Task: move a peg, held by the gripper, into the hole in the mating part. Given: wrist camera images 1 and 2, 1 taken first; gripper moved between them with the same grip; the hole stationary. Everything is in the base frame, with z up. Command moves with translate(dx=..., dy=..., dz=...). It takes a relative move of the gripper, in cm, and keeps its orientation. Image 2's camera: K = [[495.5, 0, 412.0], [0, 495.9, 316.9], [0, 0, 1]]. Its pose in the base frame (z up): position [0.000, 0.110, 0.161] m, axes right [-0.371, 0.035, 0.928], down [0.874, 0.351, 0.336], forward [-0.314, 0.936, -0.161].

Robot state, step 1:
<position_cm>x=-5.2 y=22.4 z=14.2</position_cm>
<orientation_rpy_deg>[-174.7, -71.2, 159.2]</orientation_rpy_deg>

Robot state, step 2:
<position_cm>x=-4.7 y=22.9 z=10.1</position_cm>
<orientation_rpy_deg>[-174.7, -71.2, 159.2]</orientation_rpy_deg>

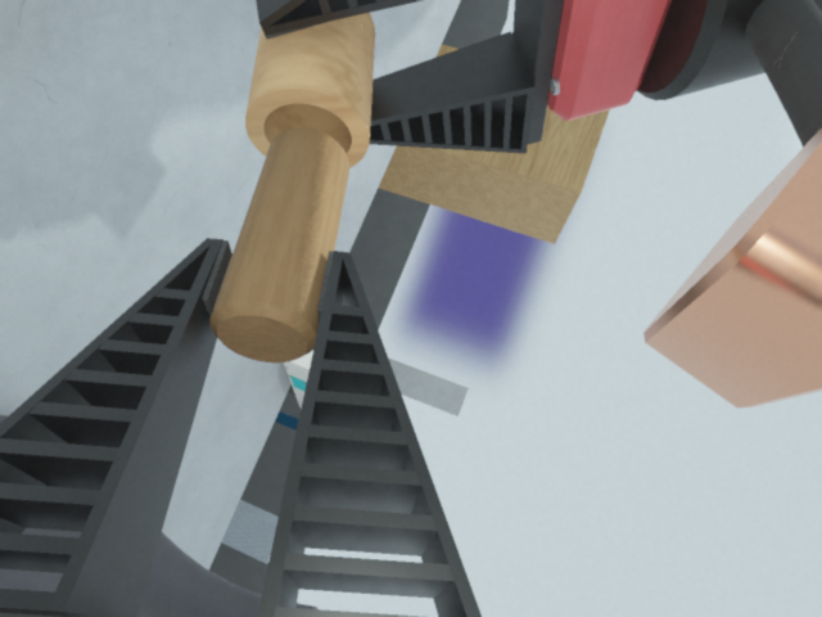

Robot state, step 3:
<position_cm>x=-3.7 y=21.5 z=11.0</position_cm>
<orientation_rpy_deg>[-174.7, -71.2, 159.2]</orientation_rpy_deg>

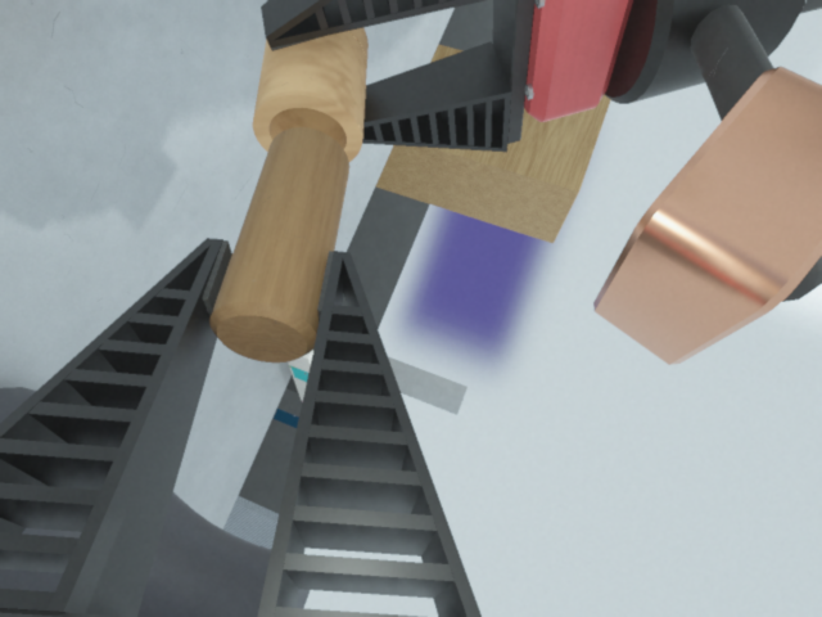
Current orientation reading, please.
[-174.7, -71.2, 159.2]
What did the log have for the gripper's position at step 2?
x=-4.7 y=22.9 z=10.1
